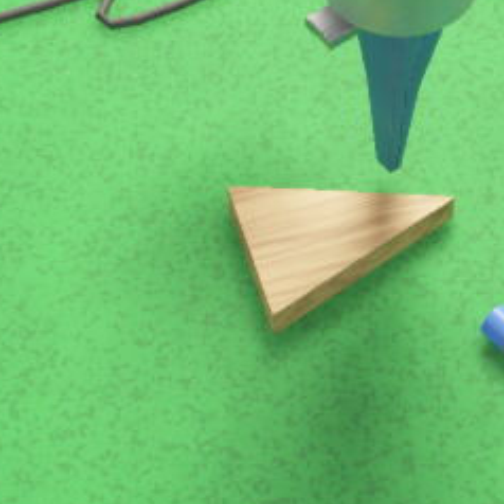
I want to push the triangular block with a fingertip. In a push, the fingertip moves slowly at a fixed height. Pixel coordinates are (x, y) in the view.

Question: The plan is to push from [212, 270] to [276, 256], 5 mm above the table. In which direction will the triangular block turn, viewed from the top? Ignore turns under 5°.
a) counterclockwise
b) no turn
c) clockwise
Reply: b
